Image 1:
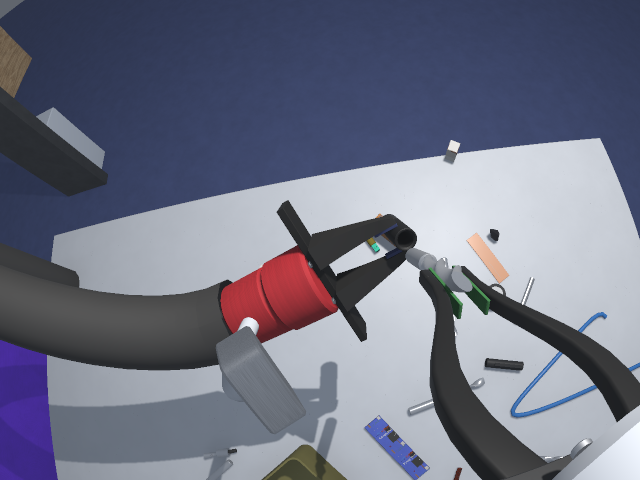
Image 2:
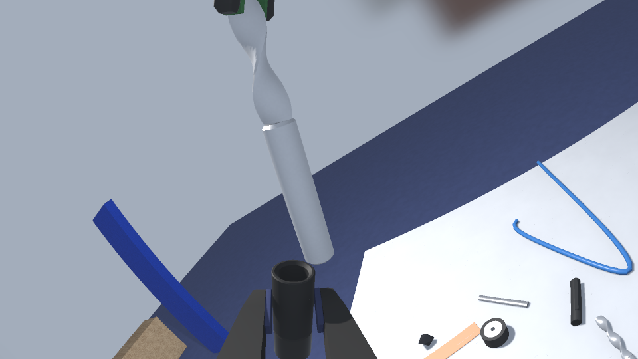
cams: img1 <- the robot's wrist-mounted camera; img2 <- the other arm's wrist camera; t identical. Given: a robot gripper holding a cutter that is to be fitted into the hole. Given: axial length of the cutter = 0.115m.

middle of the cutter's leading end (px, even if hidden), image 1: [413, 255]
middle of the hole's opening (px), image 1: [406, 239]
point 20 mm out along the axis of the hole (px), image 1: [415, 248]
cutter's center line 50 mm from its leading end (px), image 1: [427, 263]
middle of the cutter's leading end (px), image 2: [320, 257]
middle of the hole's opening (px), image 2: [293, 270]
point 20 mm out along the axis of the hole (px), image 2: [294, 224]
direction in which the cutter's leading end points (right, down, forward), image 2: [0.27, 0.90, 0.33]
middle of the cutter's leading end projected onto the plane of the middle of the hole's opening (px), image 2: [319, 273]
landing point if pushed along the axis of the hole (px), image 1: [409, 252]
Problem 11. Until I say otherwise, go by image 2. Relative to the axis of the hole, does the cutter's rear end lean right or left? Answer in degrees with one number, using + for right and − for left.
-18
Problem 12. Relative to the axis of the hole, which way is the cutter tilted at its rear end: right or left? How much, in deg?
left, 18°
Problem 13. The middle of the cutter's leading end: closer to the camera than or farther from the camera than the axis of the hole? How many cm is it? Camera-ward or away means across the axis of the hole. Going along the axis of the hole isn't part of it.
closer, 0.11 cm
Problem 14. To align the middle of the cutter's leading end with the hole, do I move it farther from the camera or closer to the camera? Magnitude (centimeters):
farther, 0.11 cm
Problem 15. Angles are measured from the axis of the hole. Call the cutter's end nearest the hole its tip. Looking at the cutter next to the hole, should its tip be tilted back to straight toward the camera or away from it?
Its tip should be tilted back toward the camera.
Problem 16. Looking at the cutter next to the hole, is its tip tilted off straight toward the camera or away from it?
Its tip is tilted off away from the camera.
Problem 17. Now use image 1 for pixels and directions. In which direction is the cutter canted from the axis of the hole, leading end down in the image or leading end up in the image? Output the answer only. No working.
down
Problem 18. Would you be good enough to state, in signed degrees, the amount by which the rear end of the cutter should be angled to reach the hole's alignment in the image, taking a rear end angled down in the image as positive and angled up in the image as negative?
+14°
